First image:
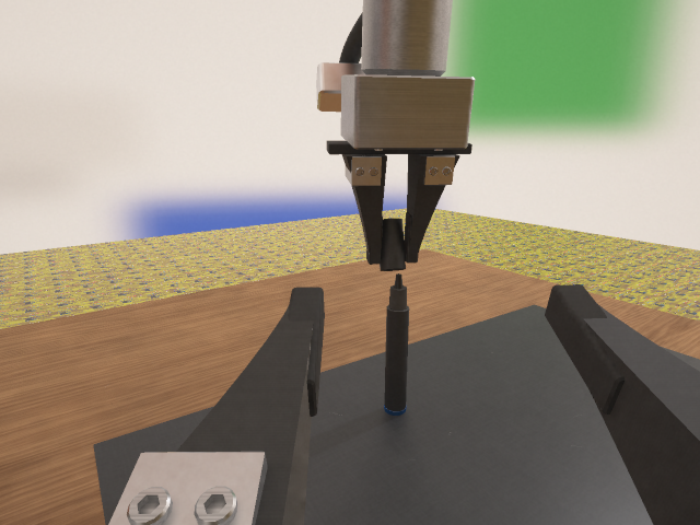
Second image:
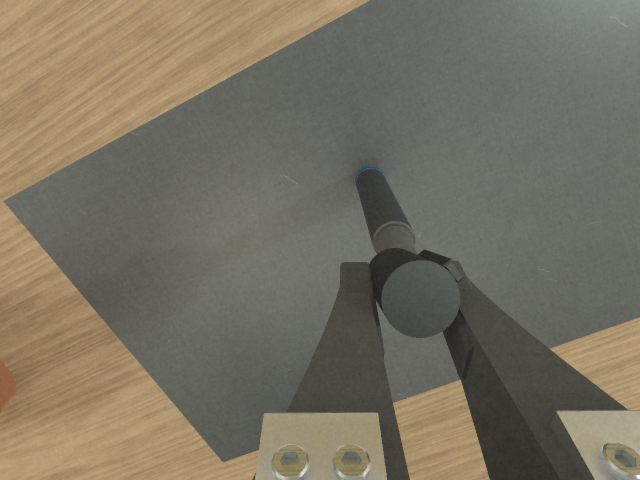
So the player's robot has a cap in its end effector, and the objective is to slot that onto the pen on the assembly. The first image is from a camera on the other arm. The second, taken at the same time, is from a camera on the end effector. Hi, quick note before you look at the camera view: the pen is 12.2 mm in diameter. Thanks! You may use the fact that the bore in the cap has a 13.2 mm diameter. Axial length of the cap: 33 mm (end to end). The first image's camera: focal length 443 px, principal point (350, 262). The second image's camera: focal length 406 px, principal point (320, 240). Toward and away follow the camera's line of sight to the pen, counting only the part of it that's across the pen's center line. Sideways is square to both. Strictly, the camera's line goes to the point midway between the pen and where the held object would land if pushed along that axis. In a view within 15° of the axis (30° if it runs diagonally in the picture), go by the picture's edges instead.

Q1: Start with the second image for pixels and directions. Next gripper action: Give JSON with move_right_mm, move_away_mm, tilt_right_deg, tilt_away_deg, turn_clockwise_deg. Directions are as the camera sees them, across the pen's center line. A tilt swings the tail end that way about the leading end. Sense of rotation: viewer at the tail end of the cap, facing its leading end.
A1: {"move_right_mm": 3.6, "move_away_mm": 1.9, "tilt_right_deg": -7, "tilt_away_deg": 19, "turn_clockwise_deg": 0}
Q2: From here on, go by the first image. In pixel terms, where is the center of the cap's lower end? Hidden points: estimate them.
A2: (392, 270)
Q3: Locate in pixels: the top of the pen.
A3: (398, 274)
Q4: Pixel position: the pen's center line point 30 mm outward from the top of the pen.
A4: (400, 229)
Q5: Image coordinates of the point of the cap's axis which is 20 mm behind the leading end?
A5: (390, 240)
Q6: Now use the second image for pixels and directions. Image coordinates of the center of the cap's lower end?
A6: (394, 276)
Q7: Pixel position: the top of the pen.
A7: (406, 272)
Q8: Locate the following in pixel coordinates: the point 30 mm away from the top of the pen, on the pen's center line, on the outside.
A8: (430, 333)
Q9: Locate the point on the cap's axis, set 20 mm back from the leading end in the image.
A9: (408, 288)
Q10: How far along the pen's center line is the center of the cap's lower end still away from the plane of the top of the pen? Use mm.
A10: 3.0 mm
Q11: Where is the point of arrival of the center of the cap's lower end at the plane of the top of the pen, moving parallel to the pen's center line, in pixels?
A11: (393, 271)
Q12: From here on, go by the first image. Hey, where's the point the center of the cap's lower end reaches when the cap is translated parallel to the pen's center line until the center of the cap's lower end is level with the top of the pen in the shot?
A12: (392, 274)
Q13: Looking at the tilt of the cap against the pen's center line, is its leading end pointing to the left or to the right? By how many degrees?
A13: 5° right
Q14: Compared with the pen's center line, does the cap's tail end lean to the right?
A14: No
